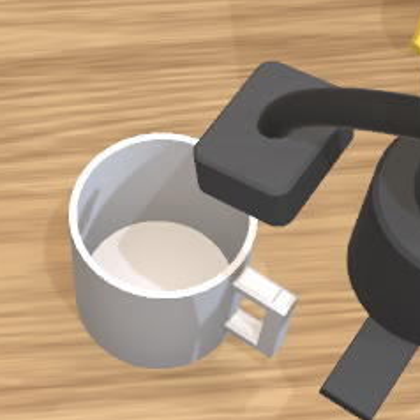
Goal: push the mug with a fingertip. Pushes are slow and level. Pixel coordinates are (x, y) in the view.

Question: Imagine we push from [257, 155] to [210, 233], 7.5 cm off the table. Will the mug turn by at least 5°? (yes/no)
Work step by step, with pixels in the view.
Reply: In the view, it goes mostly down.
The center of mass is at [169, 267]. Projected to the push's height, it's at [172, 230].
The push's line passes right of the center of mass.
Pushing down, right of the center of mass, turns it clockwise.
Answer: yes
